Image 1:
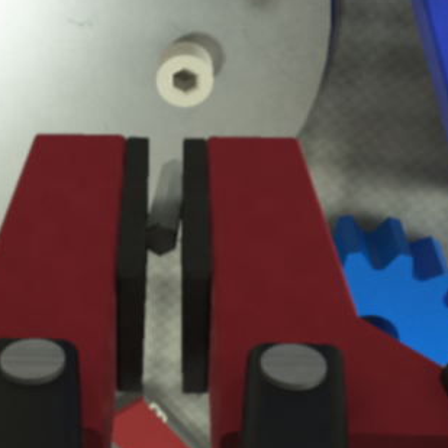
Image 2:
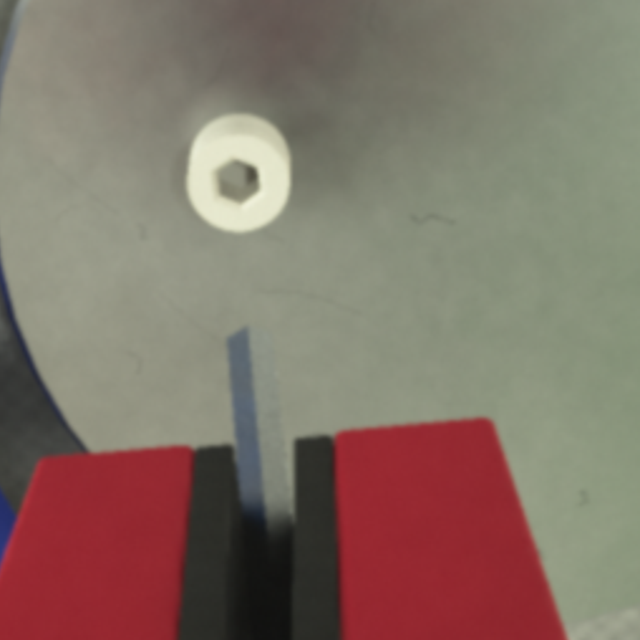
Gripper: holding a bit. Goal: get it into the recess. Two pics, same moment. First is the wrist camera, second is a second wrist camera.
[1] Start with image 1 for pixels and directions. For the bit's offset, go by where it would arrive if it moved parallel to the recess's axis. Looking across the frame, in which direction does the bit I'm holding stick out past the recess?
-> To the left.
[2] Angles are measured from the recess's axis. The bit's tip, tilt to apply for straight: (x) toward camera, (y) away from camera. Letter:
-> x
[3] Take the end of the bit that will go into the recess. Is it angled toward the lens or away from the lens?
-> Away from the lens
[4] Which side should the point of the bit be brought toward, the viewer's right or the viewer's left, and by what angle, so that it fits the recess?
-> The viewer's left, 2°
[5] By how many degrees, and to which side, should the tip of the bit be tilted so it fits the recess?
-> 2° to the left
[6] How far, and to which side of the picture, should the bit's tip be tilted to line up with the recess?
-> 2° to the left
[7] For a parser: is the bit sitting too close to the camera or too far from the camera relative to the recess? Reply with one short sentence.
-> It is too close to the camera.
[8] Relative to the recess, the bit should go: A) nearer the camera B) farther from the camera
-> B
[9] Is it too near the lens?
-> Yes
